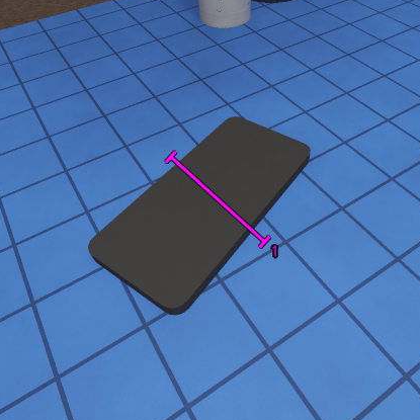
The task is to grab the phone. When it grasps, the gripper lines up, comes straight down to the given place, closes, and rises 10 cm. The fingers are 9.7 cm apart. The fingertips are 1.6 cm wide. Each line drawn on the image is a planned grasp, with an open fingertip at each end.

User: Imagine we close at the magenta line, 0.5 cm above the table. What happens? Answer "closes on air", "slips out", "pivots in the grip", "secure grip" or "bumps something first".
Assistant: slips out
